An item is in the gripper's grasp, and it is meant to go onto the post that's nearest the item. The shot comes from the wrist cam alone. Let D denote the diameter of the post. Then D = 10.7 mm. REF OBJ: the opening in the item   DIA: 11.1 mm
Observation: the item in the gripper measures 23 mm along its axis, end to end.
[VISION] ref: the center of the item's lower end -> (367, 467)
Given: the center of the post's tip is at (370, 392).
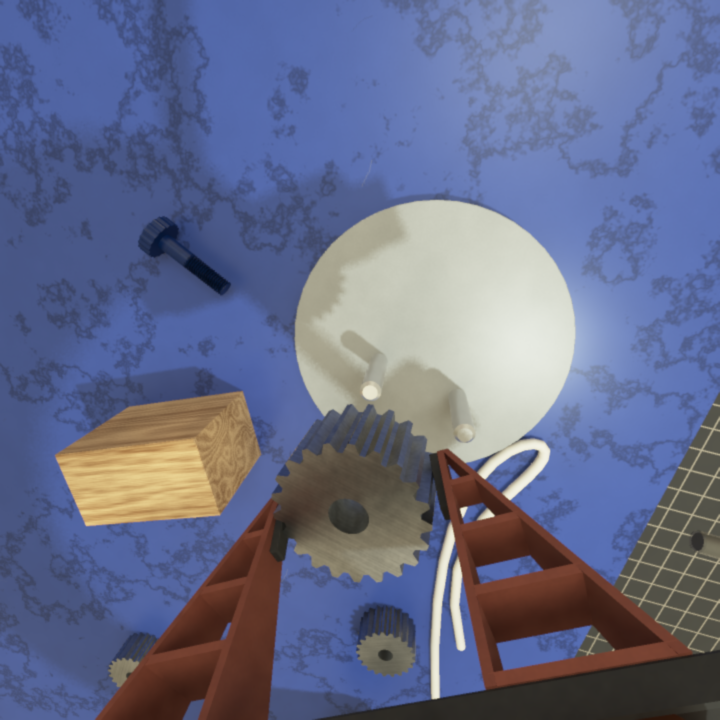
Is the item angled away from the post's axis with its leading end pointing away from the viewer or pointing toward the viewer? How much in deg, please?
2° toward
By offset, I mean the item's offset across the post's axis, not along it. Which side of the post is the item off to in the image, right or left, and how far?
Right, 5.9 mm
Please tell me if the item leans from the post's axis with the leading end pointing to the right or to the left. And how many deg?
5° right
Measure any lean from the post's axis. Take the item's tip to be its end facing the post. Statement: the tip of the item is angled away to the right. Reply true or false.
true
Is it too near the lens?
Yes
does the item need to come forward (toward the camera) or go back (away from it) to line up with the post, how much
back, 9.4 mm
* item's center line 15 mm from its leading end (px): (355, 497)
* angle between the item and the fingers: 17°
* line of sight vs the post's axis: 24°
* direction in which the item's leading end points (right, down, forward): [0.23, -0.31, 0.92]
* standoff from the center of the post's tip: 76.9 mm
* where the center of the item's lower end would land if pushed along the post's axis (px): (386, 378)
